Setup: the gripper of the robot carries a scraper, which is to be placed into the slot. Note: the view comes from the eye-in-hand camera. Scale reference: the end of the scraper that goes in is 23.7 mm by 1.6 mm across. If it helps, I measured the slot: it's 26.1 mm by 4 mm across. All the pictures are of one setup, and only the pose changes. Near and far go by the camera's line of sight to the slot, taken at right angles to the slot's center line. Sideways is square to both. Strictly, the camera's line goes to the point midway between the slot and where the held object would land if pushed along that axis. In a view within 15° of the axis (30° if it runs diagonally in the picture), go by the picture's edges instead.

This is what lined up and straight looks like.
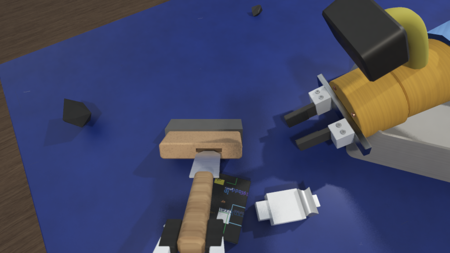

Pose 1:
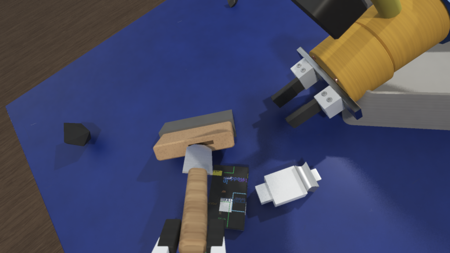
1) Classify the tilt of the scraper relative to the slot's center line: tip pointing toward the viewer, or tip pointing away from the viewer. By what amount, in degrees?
3 deg toward
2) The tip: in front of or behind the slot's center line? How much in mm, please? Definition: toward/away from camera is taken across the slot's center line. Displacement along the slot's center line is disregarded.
2.5 mm in front
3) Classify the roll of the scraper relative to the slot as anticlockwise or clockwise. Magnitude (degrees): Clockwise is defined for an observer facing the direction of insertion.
20 deg clockwise
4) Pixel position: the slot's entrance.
(200, 144)

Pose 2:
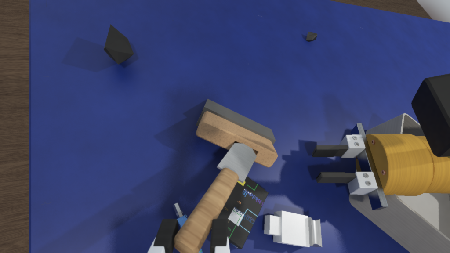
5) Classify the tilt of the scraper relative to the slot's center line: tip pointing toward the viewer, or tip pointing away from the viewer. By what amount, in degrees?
1 deg toward
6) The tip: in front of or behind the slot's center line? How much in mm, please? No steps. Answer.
3.4 mm in front
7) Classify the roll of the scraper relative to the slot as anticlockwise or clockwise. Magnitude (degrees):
2 deg anticlockwise
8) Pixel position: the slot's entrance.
(245, 148)

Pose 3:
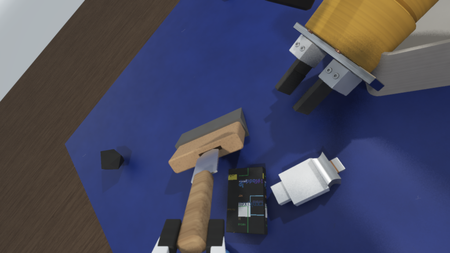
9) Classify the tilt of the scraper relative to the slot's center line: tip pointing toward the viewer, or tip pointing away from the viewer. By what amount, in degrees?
6 deg away
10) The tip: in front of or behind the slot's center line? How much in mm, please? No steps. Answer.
1.3 mm in front
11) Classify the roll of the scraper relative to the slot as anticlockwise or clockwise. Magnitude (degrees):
1 deg anticlockwise
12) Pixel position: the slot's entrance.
(210, 151)

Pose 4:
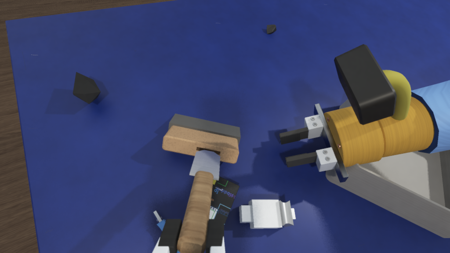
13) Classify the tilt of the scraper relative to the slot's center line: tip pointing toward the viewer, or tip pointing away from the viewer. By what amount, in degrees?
0 deg
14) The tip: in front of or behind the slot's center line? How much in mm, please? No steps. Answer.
9.0 mm in front
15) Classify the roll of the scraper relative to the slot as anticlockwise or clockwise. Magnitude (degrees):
0 deg
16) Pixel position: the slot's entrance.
(208, 151)

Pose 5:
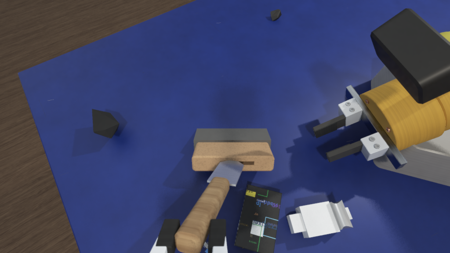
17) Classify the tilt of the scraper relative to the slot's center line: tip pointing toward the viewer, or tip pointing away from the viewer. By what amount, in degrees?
8 deg away
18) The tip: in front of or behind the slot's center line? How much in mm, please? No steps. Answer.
4.2 mm in front
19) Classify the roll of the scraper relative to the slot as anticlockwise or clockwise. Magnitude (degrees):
0 deg
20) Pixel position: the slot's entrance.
(241, 163)

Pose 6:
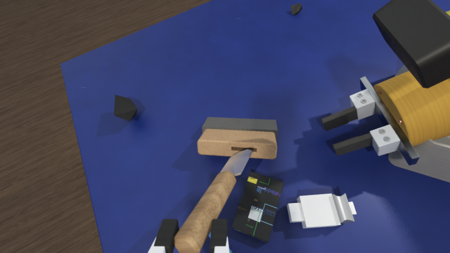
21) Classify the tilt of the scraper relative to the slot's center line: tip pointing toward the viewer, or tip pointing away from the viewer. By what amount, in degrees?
2 deg toward
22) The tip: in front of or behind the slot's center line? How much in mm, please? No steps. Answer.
5.2 mm in front
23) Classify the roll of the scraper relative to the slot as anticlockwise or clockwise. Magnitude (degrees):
29 deg anticlockwise
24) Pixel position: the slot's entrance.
(244, 149)
